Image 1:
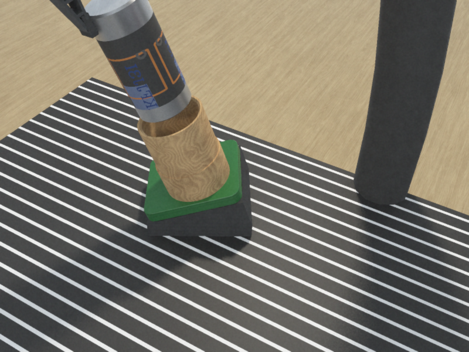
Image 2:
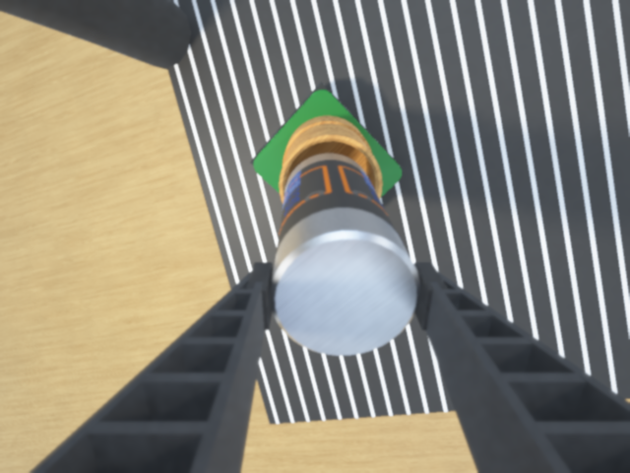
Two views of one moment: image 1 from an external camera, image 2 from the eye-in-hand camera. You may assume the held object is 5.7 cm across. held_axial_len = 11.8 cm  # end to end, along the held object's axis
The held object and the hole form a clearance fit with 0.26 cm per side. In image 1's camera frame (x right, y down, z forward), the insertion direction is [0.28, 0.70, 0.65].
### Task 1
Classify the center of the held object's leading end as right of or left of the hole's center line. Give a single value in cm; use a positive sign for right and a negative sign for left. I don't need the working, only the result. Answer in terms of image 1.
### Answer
0.10
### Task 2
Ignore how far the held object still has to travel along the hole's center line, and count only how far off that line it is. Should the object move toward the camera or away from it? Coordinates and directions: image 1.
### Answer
toward
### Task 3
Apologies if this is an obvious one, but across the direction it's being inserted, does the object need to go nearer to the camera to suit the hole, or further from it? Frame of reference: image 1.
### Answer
nearer
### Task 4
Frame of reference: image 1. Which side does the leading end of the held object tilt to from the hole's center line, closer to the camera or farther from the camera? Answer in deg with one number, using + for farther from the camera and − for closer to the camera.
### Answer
-1
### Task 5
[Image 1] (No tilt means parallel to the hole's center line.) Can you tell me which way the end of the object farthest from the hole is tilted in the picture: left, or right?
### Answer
Left
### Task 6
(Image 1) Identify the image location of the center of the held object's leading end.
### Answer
(165, 105)
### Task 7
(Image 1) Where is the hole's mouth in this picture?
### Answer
(169, 115)
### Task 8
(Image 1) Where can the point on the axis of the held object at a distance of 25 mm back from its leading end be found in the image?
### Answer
(155, 85)
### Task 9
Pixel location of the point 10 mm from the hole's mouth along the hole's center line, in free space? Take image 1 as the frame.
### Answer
(165, 107)
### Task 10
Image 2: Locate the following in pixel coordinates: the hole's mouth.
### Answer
(330, 187)
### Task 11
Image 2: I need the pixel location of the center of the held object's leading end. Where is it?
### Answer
(328, 195)
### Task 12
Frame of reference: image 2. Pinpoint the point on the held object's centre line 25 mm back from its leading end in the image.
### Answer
(330, 209)
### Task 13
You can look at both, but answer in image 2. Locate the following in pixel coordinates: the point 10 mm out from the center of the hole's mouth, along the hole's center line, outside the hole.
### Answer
(331, 192)
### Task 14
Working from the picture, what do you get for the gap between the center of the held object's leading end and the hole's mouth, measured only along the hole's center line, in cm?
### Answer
1.09
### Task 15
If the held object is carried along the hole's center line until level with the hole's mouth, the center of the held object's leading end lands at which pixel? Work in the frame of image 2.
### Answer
(327, 190)
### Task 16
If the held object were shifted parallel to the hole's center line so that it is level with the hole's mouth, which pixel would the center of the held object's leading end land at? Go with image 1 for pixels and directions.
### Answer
(169, 113)
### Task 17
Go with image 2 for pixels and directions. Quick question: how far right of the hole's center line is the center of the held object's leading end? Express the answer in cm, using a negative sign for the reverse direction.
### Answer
-0.24
